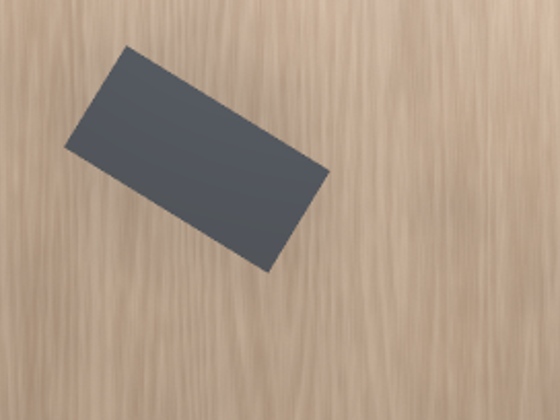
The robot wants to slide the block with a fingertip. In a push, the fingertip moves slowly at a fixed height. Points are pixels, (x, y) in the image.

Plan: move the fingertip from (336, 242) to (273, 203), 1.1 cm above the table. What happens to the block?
It slides along with almost no turn.
